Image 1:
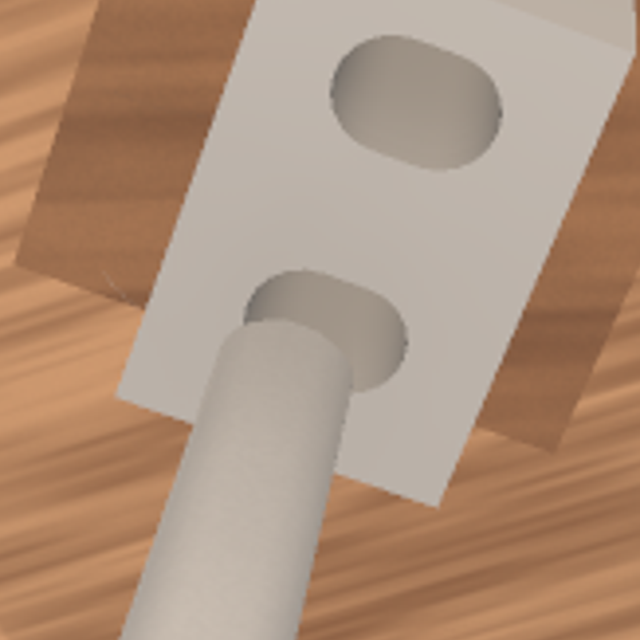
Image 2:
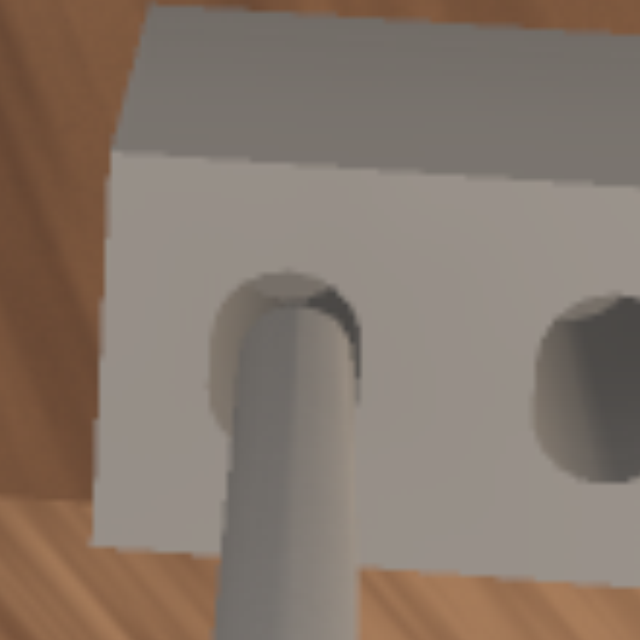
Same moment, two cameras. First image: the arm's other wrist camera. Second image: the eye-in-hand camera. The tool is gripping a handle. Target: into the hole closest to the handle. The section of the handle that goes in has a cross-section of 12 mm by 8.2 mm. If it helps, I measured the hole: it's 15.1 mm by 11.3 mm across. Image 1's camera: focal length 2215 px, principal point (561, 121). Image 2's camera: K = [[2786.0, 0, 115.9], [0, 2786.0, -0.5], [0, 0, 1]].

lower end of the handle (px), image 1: (292, 348)
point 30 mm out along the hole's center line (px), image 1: (277, 518)
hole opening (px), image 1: (325, 332)
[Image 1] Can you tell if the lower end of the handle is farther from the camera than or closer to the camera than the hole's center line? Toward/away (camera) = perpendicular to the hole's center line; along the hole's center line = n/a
closer
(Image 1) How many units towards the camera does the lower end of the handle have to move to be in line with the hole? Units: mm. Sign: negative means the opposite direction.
-1
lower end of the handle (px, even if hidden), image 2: (295, 364)
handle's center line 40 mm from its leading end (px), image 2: (285, 614)
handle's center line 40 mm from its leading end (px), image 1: (214, 623)
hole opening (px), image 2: (284, 366)
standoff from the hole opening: 6 mm
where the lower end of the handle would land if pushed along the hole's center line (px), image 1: (301, 316)
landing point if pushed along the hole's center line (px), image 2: (296, 334)
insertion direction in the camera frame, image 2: [0.08, -0.24, 0.97]
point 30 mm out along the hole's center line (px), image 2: (276, 538)
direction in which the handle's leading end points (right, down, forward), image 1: [0.03, -0.40, 0.92]
